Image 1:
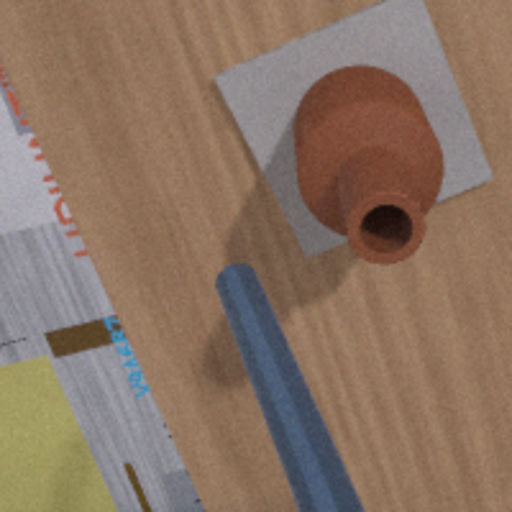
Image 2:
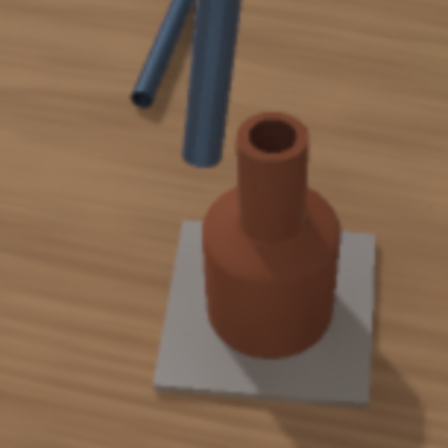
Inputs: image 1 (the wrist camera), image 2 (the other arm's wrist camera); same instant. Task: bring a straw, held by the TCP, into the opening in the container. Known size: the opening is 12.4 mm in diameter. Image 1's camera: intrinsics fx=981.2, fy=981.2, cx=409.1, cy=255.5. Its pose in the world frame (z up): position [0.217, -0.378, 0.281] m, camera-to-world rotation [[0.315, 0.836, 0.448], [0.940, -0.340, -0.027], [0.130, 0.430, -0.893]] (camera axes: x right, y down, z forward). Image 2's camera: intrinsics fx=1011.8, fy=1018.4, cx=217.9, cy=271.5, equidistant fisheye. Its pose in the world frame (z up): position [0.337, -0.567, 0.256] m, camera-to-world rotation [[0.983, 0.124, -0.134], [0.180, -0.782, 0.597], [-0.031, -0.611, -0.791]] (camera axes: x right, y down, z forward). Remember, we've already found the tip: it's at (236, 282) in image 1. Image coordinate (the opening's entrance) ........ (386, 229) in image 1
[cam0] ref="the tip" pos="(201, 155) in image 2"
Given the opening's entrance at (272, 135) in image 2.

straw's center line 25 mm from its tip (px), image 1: (262, 344)
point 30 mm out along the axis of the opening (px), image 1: (402, 289)
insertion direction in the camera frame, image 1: [-0.13, -0.43, 0.89]
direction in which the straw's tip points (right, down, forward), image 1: [-0.34, -0.44, 0.83]
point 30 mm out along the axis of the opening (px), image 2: (273, 43)
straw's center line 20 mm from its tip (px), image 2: (210, 76)
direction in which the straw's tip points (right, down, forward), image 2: [-0.10, 0.73, 0.67]
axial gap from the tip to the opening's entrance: 23 mm
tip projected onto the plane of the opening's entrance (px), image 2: (206, 225)
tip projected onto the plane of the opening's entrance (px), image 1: (239, 235)
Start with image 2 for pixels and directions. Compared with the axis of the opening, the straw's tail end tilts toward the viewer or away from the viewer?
away
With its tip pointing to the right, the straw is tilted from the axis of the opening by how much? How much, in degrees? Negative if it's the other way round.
-8
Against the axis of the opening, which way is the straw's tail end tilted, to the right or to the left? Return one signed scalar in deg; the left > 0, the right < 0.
-8
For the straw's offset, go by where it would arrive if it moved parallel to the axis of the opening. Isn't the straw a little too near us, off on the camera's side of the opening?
Yes
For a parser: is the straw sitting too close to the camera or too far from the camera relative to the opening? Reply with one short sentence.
It is too close to the camera.
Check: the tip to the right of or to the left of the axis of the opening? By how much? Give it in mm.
left, 17 mm
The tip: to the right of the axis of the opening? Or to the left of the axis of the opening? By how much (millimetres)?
left, 17 mm
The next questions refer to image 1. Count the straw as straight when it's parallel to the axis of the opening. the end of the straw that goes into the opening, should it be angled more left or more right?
right
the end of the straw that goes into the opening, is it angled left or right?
left
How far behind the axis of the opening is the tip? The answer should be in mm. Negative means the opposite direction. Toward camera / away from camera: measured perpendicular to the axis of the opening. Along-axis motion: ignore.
-2
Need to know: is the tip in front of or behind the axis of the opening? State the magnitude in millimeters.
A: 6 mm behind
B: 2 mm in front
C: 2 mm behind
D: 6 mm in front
B
